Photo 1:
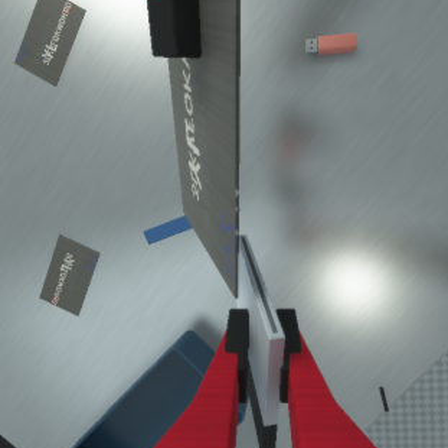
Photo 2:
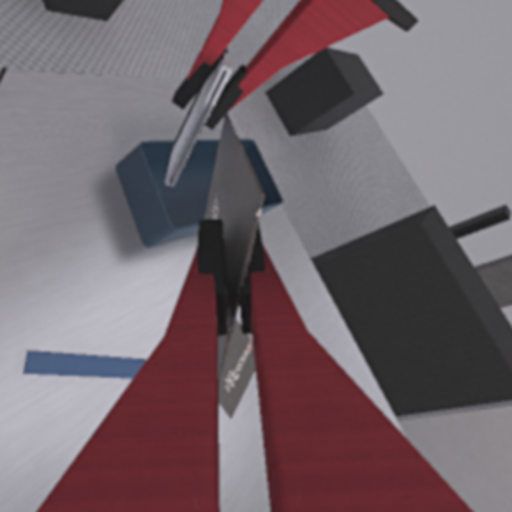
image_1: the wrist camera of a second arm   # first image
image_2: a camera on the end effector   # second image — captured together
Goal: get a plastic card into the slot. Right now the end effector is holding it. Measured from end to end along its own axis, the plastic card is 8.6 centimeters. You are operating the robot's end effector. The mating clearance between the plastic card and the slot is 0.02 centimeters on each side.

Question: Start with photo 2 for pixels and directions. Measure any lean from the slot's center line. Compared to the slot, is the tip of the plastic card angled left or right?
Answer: Left.
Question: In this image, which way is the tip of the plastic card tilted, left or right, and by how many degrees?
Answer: Left, 3 degrees
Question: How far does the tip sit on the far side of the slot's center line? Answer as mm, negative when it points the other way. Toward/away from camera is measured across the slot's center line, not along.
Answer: +18.6
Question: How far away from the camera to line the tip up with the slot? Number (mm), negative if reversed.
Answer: -18.6
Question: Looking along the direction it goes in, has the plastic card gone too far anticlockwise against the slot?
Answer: Yes
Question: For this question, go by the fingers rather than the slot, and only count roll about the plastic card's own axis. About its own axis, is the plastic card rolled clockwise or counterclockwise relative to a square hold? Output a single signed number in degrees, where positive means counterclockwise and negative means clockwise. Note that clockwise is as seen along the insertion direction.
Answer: -13
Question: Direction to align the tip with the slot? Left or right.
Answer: Left
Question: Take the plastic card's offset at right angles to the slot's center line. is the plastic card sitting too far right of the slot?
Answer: yes
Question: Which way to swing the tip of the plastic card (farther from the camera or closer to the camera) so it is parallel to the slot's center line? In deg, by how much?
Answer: 6 degrees closer
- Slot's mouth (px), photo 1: (255, 274)
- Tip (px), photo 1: (206, 248)
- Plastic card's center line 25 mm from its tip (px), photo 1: (202, 181)
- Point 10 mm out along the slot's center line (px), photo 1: (256, 247)
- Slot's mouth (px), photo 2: (196, 129)
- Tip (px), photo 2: (214, 174)
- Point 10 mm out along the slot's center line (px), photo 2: (195, 138)
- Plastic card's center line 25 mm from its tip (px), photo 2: (218, 197)
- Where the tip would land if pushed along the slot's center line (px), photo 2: (214, 171)
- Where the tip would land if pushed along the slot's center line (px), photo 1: (206, 256)
